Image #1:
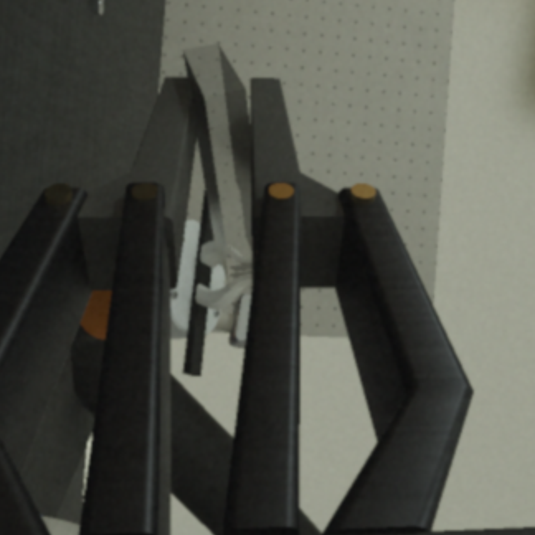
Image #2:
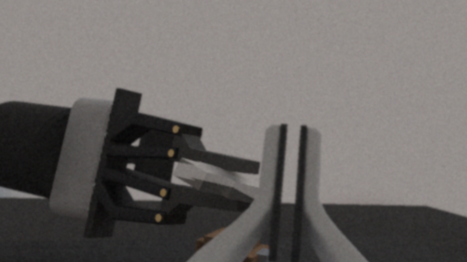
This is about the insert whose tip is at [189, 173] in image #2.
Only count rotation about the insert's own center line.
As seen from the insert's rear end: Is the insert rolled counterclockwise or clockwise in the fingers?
Counterclockwise
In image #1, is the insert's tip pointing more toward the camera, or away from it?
Away
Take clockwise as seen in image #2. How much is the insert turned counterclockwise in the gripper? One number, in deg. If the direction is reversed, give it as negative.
-15
